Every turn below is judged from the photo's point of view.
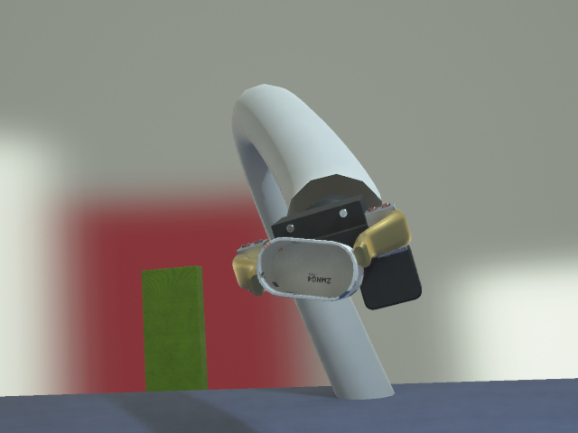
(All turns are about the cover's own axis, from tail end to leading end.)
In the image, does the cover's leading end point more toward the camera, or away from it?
toward
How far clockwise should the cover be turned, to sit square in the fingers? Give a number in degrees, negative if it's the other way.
-20.1
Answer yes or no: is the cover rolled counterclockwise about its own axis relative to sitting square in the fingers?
no
